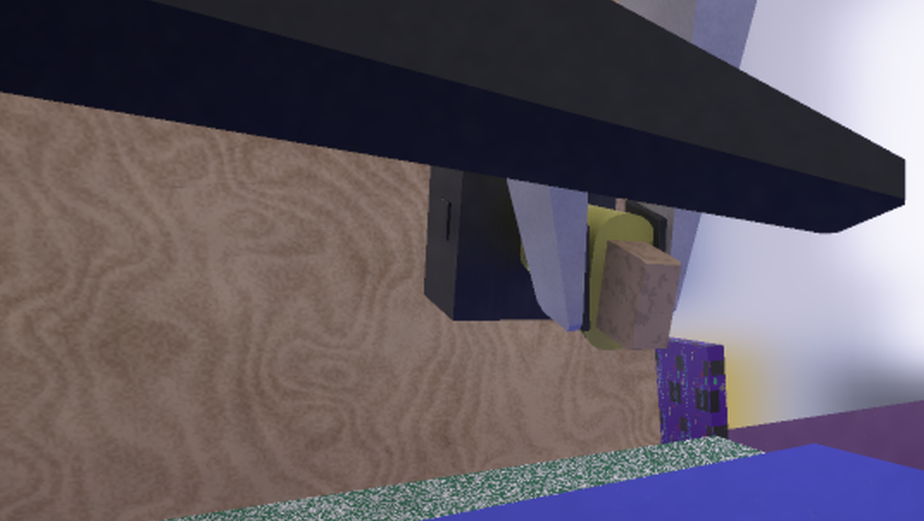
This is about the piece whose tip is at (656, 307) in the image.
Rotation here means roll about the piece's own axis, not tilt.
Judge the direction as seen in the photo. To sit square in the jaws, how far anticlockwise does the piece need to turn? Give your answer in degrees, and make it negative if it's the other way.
+8

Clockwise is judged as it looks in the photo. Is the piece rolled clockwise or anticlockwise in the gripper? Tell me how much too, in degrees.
8 deg clockwise

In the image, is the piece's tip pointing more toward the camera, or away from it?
toward

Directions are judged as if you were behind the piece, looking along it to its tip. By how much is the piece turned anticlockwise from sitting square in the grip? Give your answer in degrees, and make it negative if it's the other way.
+8
